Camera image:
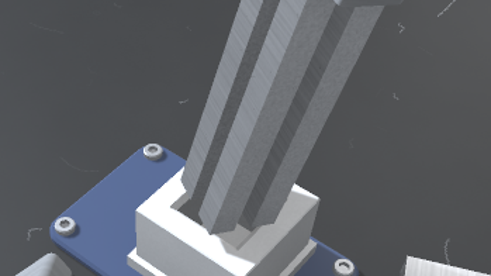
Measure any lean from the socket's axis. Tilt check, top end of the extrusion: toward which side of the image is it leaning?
Right
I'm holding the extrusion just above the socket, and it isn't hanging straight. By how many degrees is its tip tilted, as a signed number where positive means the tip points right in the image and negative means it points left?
-11°
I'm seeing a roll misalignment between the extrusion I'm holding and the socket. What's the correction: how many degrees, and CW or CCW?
28° CCW
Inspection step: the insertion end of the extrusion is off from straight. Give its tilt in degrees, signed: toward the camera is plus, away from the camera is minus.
4°
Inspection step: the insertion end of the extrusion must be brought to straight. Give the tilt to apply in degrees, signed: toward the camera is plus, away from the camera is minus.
-4°
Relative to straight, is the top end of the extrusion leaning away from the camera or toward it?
It leans 4 degrees away from the camera.
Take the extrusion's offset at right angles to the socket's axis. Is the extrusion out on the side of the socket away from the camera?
No
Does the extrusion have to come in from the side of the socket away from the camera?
No
